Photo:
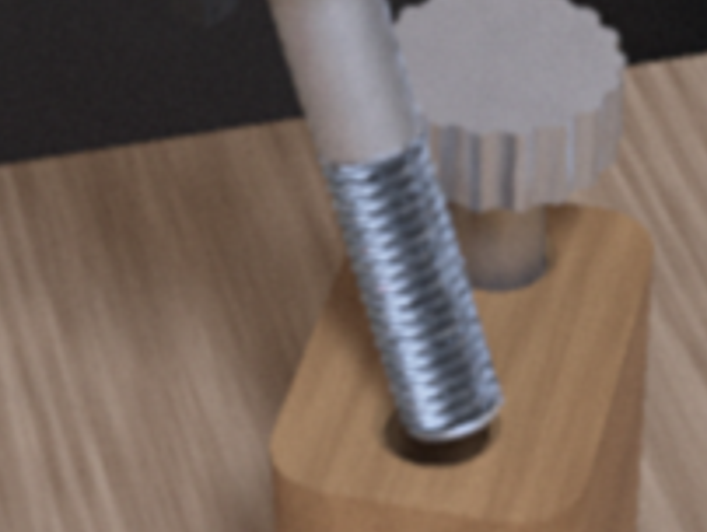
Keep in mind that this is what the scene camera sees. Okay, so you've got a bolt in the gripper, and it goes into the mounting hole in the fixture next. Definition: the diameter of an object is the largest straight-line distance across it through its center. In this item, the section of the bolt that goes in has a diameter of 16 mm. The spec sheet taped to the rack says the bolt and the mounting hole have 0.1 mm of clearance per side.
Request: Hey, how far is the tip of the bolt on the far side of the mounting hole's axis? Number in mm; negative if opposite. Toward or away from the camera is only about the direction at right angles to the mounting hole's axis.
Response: -0.9
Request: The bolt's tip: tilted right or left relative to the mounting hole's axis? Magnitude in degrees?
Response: right, 15°
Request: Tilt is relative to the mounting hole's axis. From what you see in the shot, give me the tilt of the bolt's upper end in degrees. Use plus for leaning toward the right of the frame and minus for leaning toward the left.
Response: -15°
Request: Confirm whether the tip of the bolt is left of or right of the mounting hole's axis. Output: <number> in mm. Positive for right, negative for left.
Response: 2.5
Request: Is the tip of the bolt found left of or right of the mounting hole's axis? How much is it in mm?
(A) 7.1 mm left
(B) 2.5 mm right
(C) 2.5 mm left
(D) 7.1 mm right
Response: B
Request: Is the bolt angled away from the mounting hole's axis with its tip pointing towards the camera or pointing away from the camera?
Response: towards
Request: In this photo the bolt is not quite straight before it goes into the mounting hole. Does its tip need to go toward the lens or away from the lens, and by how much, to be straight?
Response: Away from the lens, 14°
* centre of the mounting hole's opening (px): (437, 423)
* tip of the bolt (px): (453, 414)
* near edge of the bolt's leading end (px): (451, 438)
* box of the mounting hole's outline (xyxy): [383, 387, 490, 459]
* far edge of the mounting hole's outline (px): (436, 387)
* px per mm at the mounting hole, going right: 6.6
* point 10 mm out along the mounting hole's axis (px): (436, 373)
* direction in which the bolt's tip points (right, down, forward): [0.24, 0.80, 0.55]
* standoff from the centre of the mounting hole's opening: 2.6 mm
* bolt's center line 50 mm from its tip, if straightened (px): (452, 145)
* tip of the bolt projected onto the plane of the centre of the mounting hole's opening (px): (453, 427)
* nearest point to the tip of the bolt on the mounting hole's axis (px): (436, 410)
